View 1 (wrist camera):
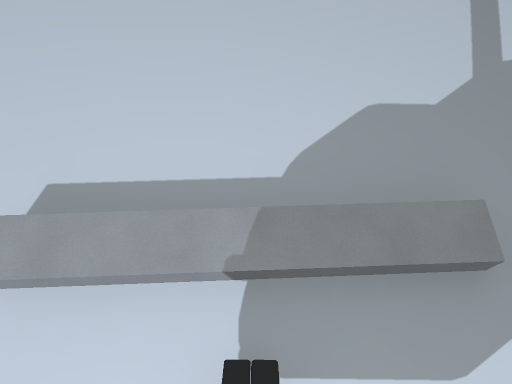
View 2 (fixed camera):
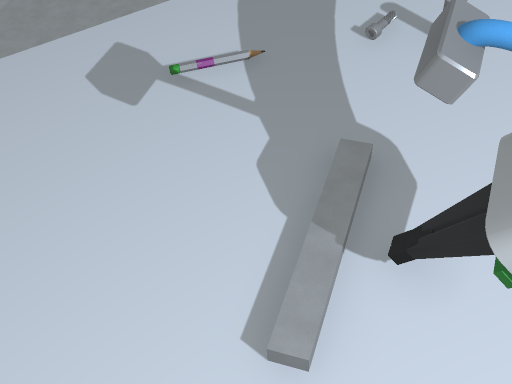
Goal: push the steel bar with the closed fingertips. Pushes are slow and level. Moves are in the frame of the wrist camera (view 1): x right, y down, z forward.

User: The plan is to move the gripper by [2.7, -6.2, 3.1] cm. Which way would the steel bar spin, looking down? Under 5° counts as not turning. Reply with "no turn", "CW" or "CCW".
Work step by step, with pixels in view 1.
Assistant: The push goes from [250, 371] to [310, 204].
In view 1, it goes mostly up.
The center of mass is at [246, 243].
The push's line passes right of the center of mass.
Pushing up, right of the center of mass, turns it counterclockwise.
Answer: CCW
